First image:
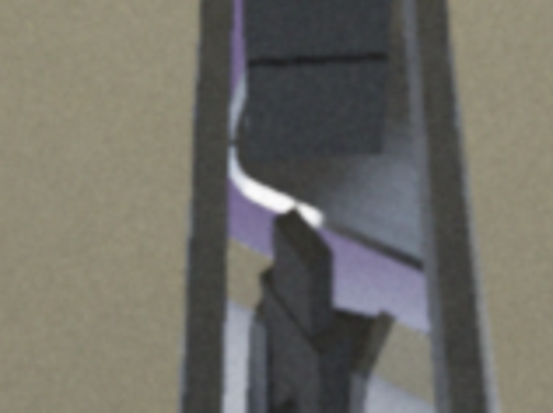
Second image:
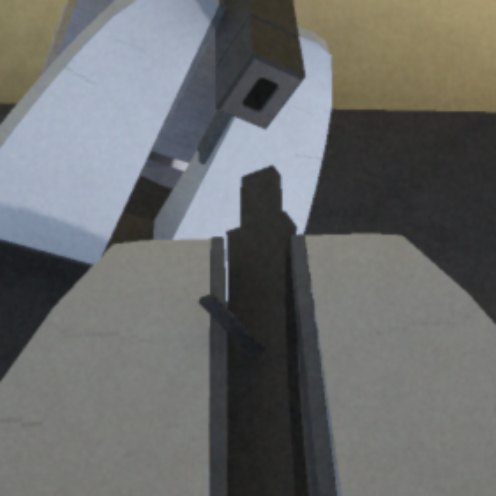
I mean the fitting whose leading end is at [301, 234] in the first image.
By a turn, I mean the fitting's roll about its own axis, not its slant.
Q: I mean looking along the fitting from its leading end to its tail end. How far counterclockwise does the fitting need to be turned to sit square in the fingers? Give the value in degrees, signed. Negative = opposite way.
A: 28.0
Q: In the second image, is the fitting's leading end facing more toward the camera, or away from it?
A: Away
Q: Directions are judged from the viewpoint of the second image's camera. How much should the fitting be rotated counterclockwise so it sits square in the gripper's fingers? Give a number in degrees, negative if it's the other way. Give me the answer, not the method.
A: -28.0
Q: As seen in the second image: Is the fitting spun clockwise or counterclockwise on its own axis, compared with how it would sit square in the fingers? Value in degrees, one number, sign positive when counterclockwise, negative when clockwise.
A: 28.0
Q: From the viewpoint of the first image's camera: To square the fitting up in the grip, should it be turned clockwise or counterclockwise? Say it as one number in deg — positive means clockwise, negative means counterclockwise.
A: -28.0
